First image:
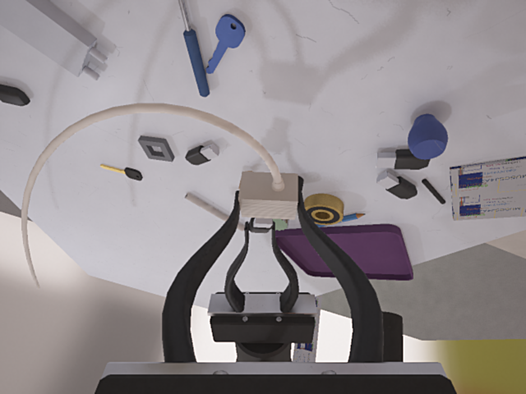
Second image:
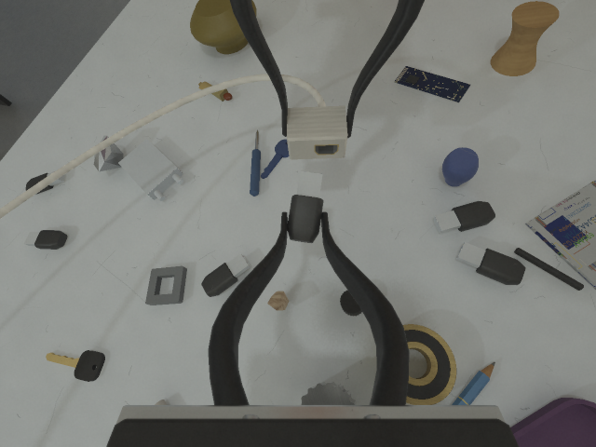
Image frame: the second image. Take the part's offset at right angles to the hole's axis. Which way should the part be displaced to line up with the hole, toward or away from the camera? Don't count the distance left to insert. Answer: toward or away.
away
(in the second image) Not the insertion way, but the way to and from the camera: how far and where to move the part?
1.4 mm farther from the camera
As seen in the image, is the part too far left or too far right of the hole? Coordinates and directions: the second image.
Too far left
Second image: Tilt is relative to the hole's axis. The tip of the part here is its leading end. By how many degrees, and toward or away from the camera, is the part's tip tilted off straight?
15 degrees, toward the camera.
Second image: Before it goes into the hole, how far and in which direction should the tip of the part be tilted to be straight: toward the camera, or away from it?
15° away from the camera
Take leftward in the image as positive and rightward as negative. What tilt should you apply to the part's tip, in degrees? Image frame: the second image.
10°
